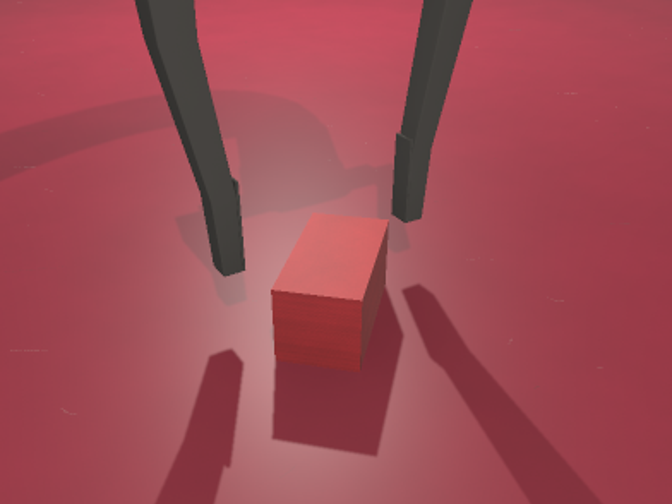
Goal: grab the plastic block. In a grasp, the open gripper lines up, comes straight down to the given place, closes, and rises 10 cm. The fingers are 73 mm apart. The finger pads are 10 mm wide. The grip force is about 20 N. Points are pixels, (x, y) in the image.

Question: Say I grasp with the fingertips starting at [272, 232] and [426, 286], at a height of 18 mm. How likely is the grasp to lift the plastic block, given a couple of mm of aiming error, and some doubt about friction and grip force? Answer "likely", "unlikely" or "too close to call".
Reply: likely
